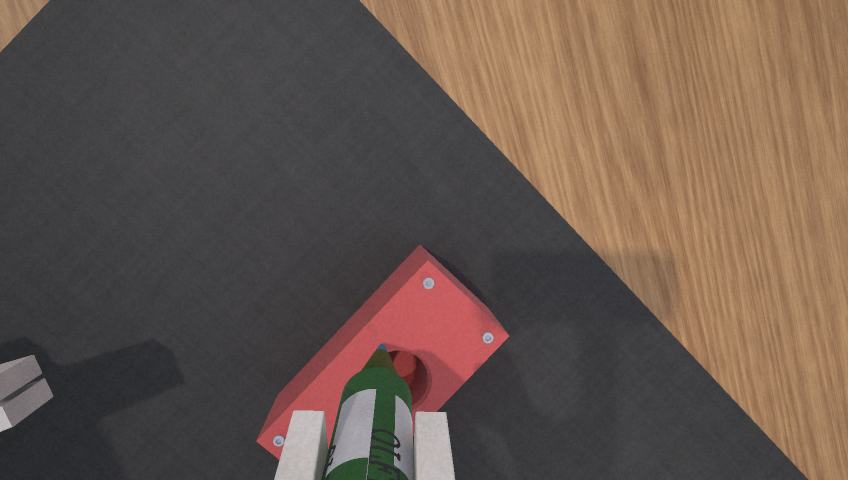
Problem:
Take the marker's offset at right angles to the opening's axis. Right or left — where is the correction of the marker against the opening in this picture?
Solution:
Right
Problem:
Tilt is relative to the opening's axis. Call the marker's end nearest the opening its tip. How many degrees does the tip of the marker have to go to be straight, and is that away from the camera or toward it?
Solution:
3°, away from the camera
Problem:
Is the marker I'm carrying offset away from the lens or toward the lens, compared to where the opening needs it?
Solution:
It's offset toward the lens.
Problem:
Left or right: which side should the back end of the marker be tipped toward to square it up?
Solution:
Right
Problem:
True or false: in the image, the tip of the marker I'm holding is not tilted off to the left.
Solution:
True
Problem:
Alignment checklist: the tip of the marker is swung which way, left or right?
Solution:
right
